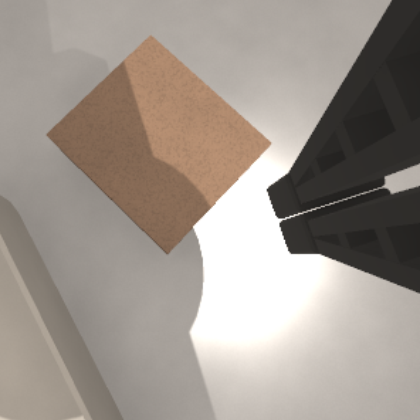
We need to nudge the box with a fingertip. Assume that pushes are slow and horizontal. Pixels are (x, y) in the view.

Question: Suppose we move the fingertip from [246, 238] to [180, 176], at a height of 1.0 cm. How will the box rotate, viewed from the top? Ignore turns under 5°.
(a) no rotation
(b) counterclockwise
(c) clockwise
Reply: a
